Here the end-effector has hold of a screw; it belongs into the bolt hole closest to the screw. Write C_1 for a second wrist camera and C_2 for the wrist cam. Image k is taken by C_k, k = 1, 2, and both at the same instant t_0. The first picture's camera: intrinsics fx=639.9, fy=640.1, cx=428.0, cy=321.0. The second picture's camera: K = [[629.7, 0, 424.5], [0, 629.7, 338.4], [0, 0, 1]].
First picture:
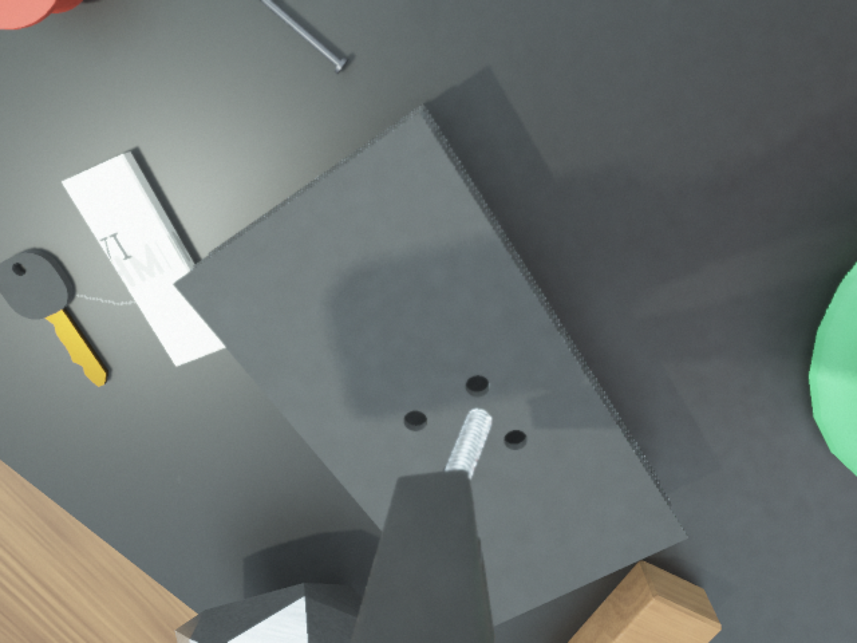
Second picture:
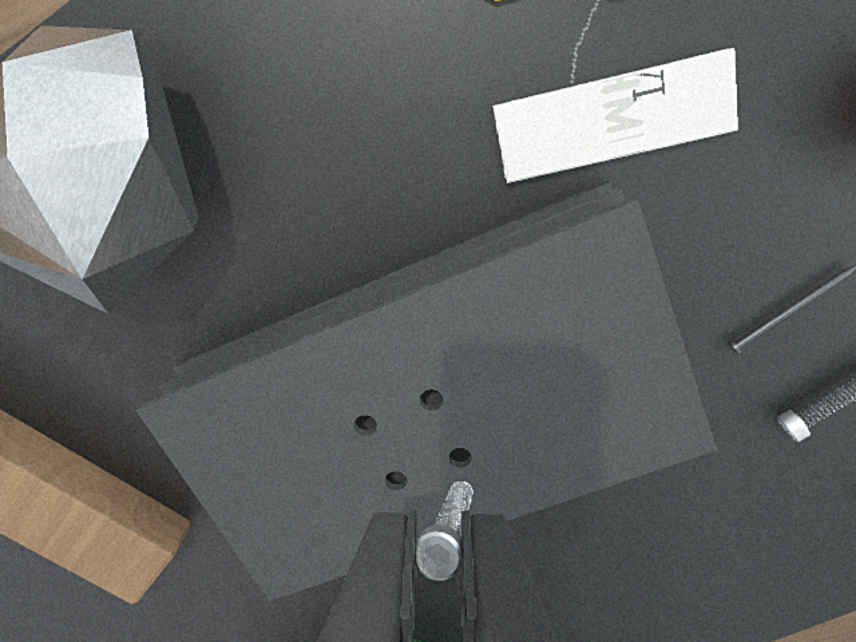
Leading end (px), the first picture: (480, 417)
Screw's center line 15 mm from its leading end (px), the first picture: (462, 462)
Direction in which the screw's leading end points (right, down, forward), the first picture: [0.33, -0.54, 0.78]
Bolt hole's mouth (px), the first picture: (477, 386)
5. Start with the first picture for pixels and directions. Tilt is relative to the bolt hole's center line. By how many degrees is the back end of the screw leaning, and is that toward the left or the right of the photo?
19°, toward the left.
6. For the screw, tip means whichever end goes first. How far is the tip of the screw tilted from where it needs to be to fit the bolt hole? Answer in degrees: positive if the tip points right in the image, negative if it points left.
+19°
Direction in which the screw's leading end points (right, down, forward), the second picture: [0.17, -0.05, 0.98]
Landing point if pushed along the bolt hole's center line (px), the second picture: (459, 457)
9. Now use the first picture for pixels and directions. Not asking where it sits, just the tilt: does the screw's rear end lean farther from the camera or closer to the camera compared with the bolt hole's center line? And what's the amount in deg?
Farther, 10°
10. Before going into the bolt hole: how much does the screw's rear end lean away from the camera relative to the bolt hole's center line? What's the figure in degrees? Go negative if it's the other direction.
10
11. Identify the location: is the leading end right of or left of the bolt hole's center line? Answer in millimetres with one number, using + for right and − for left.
-0.1
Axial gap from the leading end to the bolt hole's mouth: 15.5 mm
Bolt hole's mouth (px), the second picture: (460, 457)
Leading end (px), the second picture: (461, 492)
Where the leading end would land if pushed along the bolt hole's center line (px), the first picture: (477, 386)
